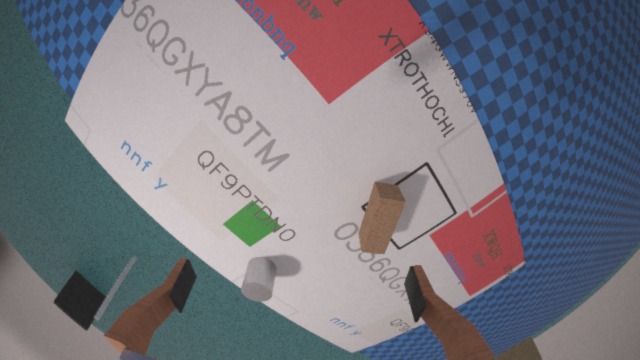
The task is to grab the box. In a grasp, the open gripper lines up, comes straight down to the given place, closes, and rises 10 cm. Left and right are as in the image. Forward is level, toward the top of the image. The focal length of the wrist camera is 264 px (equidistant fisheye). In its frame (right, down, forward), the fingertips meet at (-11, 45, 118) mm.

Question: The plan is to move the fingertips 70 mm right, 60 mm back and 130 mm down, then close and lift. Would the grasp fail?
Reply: No.

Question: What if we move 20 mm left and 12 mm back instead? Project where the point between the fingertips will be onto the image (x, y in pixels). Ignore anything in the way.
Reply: (259, 290)

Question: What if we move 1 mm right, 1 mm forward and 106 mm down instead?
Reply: (308, 172)

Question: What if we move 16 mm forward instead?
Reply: (293, 252)

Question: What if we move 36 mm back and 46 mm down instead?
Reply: (304, 260)

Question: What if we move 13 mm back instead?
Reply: (298, 292)

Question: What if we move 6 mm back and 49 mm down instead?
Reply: (302, 223)

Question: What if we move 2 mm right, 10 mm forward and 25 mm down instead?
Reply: (302, 228)
